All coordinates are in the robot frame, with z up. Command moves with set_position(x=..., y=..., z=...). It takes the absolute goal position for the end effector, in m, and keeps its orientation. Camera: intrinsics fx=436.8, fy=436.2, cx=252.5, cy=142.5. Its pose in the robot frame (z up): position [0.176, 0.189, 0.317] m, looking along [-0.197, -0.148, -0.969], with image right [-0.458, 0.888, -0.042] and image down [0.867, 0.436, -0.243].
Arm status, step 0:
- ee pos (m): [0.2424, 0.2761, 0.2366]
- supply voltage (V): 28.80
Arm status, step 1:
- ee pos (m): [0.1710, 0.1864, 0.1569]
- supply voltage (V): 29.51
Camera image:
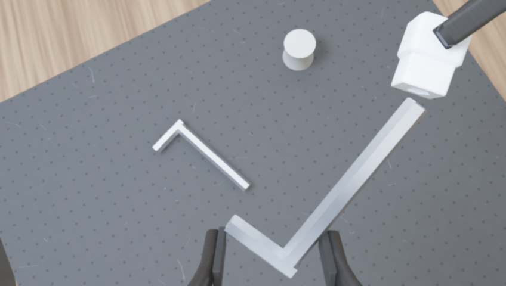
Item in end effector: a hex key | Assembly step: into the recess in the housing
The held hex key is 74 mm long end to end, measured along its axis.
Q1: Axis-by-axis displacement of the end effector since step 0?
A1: [-0.0714, -0.0897, -0.0797]
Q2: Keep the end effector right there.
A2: set_position(x=0.1710, y=0.1864, z=0.1569)
